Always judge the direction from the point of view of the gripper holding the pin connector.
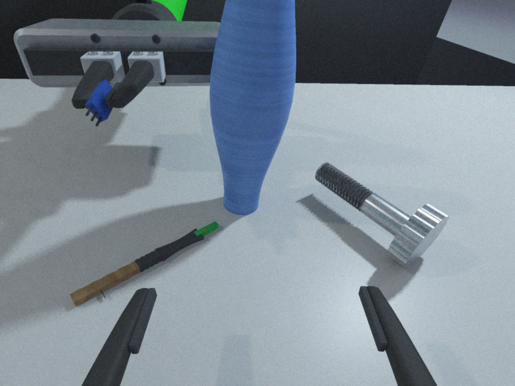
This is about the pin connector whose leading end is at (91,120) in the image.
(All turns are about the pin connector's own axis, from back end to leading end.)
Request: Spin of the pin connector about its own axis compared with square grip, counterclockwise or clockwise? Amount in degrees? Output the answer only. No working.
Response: Clockwise, 26°
